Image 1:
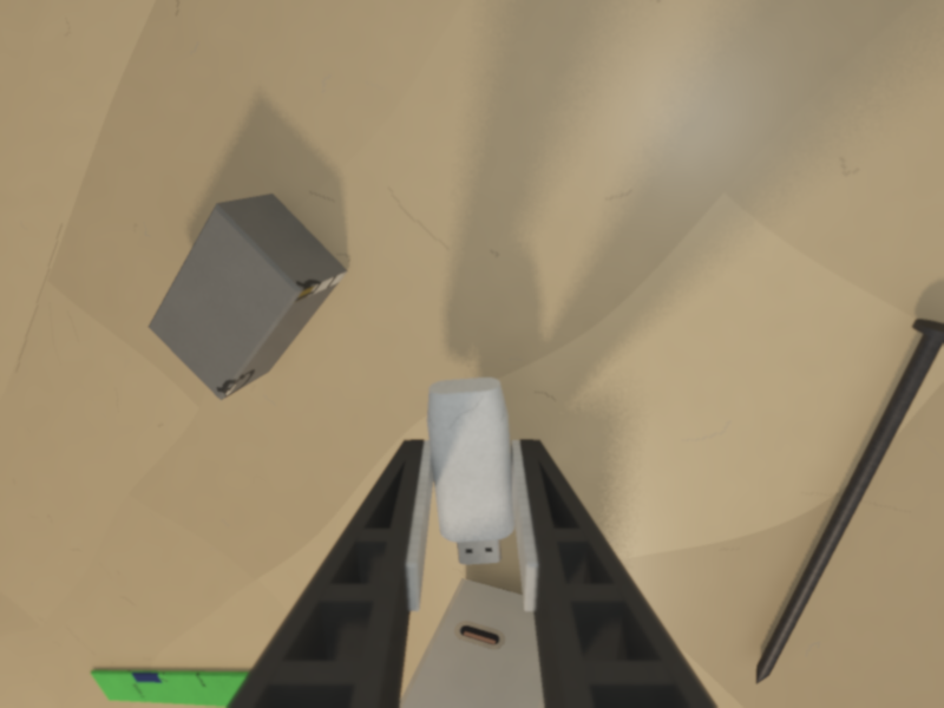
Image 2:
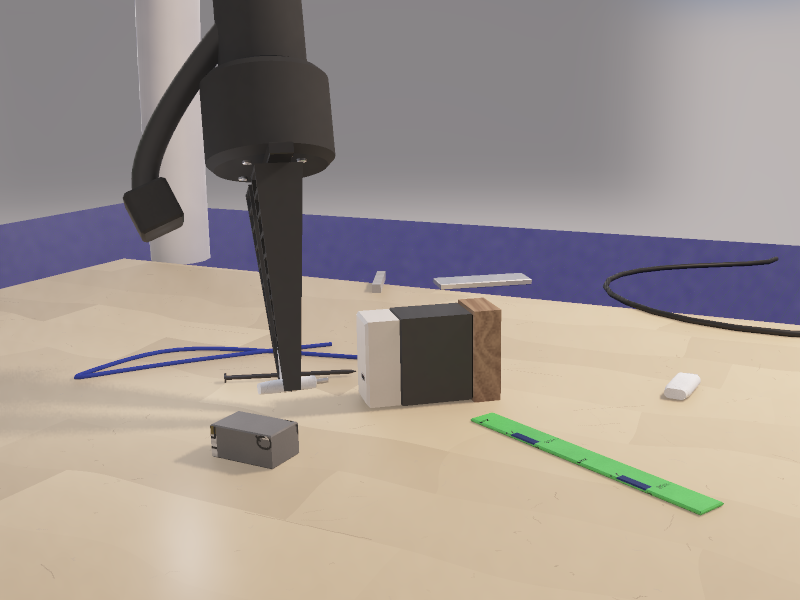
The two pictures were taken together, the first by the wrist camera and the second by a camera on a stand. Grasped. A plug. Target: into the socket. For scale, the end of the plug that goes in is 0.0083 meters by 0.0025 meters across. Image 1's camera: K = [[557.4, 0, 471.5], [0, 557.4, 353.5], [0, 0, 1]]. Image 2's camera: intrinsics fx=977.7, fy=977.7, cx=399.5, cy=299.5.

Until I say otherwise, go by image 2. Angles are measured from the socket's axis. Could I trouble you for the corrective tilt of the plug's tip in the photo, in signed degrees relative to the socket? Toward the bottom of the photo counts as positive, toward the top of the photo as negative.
+2°
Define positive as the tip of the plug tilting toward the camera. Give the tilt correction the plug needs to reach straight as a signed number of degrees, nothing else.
4
